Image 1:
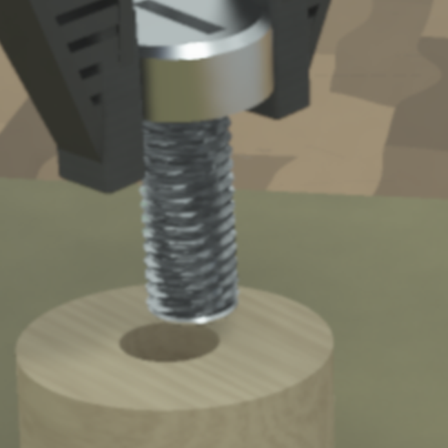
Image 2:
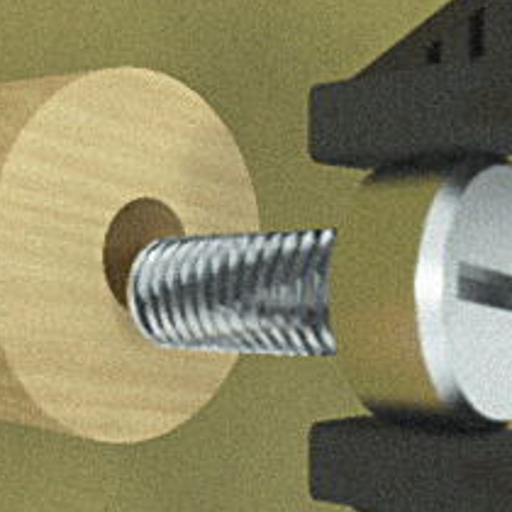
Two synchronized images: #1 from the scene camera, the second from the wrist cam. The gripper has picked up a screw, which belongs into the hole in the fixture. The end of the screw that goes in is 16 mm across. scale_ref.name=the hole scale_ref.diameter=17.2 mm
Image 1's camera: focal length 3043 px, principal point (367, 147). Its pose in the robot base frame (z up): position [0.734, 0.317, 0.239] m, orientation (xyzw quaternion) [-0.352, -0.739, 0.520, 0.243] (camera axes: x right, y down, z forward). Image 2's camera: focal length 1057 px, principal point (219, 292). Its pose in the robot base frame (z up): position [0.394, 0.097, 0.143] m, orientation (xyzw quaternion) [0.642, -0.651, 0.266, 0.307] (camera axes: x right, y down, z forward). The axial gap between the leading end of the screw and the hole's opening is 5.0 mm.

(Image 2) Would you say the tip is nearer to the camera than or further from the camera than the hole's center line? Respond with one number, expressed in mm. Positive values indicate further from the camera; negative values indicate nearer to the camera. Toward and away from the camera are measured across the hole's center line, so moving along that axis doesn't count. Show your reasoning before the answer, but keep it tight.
Image 2: tip at (165, 292), hole at (147, 256)
Image 1: tip at (193, 307), hole at (169, 341)
Let g be the gap along the axis, d the offset away from image 2's camera, and s the offset downward in image 2
s ≈ 5.1 mm
In image 2 it looks 2.8 mm out along the axis: 0.69 g + 0.72 d - 0.02 s = 2.8
In image 1 it looks 4.2 mm across the axis (right is positive): -0.68 d + 0.73 s = 4.2
Solving: g = 4.9 mm, d = -0.7 mm
Answer: -0.7
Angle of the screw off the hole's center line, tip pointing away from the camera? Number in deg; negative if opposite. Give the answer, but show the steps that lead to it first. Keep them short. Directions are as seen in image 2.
If it were straight, the screw would be seen about 45° from end-on
It's seen about 44° from end-on
Its back end leans 45 - 44 = 1° nearer to the camera, so its tip points further from the camera
Answer: 1
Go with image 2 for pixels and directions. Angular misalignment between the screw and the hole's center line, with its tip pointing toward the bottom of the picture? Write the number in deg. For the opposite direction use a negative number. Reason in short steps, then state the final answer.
Tip at (165, 292)
50 mm back along its center line: (485, 292)
If it were straight, that would be at (488, 314)
The difference has a component of 22.0 px toward the top of the picture
At about 9.16 px/mm, that's 22.0 / 9.16 = 2.4 mm
Its back end leans asin(2.4 / 50) = 3° that way, so its tip points toward the bottom of the picture
Answer: 3
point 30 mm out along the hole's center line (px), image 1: (164, 176)
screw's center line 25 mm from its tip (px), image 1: (186, 172)
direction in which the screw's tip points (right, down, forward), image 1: [0.03, 0.92, 0.39]
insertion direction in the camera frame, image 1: [0.01, 0.94, 0.34]
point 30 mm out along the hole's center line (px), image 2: (312, 262)
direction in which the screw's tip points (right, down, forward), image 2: [-0.73, 0.00, 0.68]
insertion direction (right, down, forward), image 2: [-0.74, -0.05, 0.67]
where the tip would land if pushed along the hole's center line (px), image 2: (141, 290)
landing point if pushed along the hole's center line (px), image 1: (194, 334)
